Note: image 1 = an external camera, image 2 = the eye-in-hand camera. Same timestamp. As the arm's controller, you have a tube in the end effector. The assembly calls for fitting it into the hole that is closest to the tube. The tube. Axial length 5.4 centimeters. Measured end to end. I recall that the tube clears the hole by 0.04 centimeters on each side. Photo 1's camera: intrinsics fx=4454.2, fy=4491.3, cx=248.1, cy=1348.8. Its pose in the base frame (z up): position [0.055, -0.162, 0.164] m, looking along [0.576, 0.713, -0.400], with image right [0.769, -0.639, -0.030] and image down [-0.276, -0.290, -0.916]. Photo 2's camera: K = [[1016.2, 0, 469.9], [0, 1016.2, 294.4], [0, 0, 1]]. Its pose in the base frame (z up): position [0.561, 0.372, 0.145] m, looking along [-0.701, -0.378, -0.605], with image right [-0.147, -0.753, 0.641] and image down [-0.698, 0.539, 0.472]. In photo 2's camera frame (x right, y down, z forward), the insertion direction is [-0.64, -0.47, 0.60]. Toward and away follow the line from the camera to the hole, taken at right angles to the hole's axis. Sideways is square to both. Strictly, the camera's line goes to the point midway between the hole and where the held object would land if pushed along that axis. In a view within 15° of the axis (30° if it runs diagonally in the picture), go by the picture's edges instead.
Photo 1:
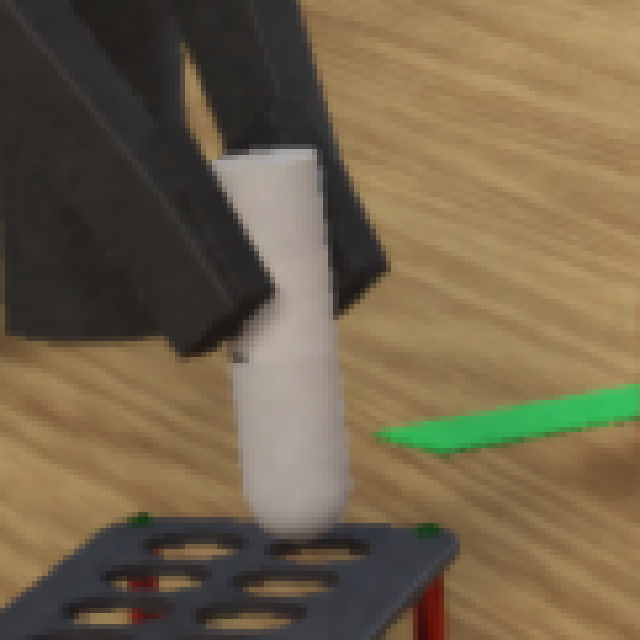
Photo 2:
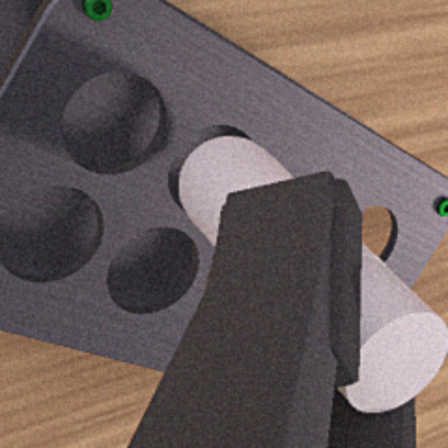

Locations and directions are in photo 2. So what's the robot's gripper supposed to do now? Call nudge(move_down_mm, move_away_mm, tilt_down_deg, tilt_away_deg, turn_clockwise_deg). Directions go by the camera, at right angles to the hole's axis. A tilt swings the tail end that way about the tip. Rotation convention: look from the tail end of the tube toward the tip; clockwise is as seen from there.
nudge(0.4, 5.4, -5, -1, 0)
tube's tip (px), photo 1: (303, 538)
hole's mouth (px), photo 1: (285, 580)
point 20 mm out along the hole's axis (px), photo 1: (282, 442)
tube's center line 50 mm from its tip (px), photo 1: (265, 188)
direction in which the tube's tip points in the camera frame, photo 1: [0.11, 0.92, 0.38]
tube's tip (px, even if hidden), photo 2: (209, 164)
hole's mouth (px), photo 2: (214, 171)
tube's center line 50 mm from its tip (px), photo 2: (381, 345)
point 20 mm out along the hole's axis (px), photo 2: (277, 223)
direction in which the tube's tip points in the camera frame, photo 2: [-0.60, -0.54, 0.59]
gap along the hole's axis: 5.0 mm
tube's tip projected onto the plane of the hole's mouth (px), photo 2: (194, 152)
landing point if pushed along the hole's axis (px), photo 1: (304, 572)
